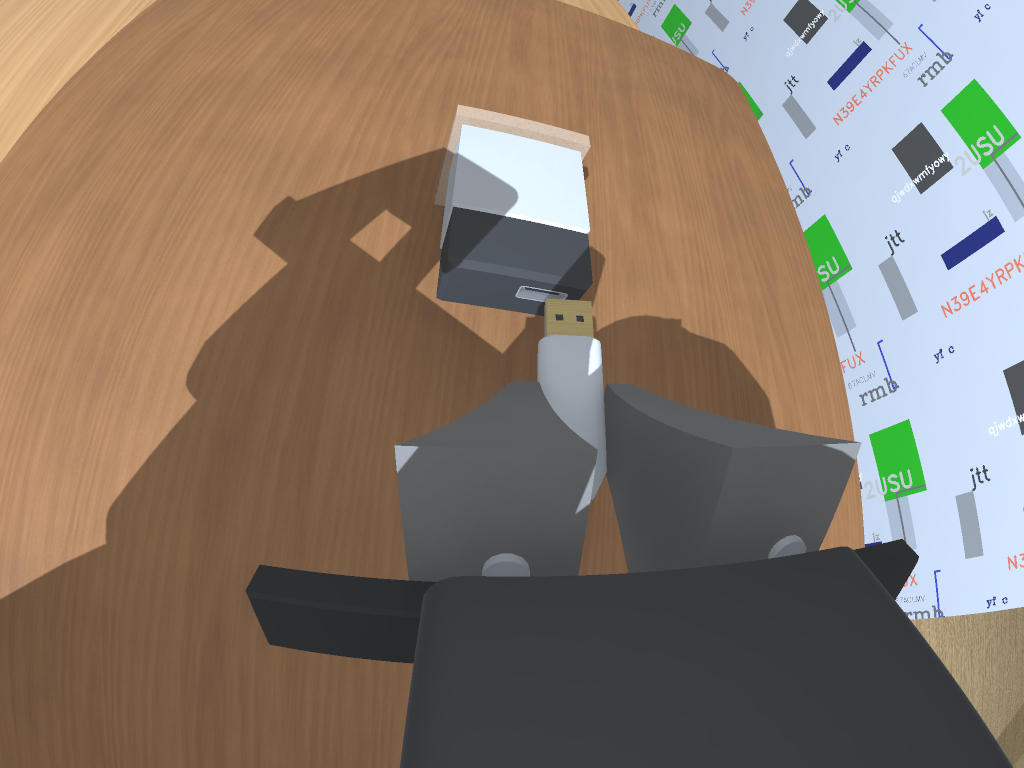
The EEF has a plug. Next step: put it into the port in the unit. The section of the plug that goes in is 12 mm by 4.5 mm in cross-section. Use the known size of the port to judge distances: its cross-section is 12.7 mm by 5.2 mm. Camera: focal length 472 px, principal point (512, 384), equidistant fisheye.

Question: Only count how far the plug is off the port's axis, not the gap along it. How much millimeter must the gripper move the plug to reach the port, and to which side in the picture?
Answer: 7 mm to the left
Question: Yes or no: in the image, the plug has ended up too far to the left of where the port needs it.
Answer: No
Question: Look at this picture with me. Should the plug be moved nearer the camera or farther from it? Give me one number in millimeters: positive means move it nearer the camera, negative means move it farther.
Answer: -1 mm
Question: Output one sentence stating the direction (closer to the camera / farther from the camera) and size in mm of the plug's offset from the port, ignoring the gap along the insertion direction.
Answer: The plug is 1 mm closer to the camera.
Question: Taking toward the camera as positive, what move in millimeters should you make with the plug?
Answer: -1 mm
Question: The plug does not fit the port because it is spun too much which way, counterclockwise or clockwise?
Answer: counterclockwise
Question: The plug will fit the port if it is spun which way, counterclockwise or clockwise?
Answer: clockwise
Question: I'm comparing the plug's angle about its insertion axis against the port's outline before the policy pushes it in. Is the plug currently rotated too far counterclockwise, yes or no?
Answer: Yes.
